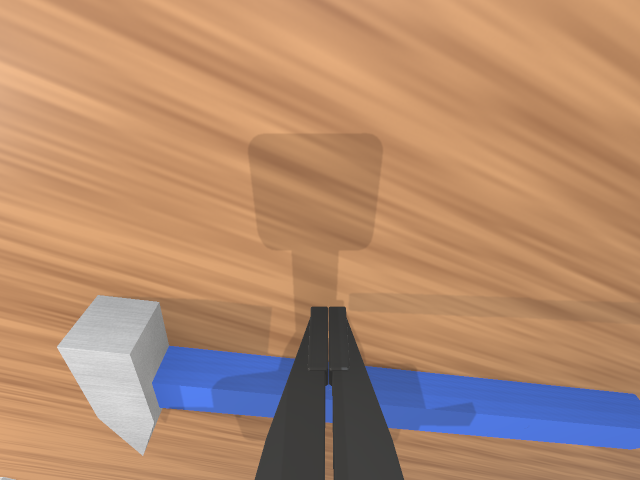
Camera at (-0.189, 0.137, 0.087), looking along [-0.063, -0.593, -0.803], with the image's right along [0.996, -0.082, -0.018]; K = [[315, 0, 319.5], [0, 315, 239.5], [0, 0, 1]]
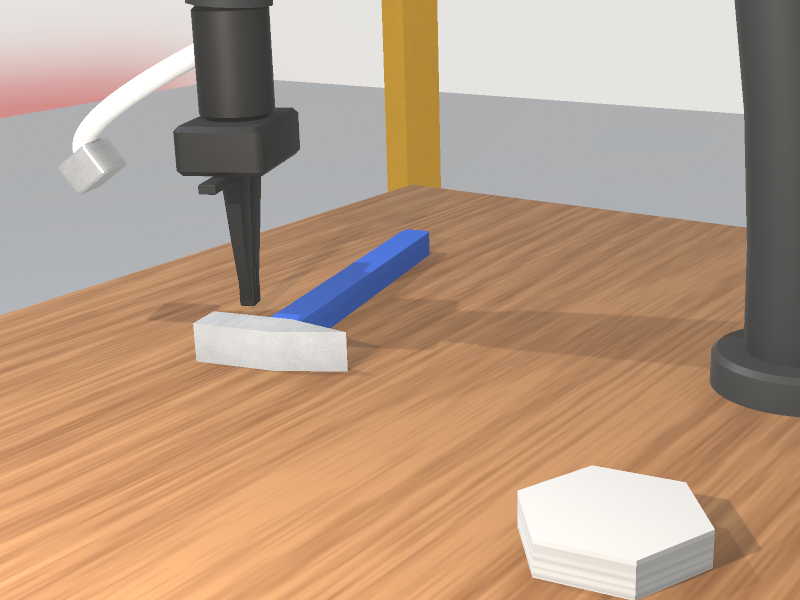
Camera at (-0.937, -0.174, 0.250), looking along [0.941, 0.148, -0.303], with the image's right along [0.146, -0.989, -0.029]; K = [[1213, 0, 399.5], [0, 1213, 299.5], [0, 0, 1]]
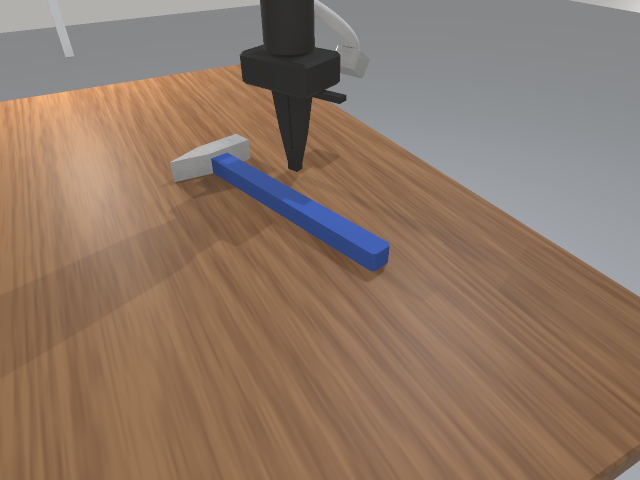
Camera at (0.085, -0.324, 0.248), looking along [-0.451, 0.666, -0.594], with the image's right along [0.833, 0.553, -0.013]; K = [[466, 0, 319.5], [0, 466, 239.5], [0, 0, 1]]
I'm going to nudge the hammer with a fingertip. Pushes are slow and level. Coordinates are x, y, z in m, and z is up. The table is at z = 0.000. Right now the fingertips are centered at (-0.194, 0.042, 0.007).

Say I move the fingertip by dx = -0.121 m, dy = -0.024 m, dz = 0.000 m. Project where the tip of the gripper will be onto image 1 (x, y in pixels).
(63, 361)

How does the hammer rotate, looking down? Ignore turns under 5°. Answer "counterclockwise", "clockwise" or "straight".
counterclockwise

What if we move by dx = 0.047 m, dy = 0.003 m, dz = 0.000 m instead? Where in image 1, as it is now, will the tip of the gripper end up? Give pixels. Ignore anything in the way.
(457, 303)
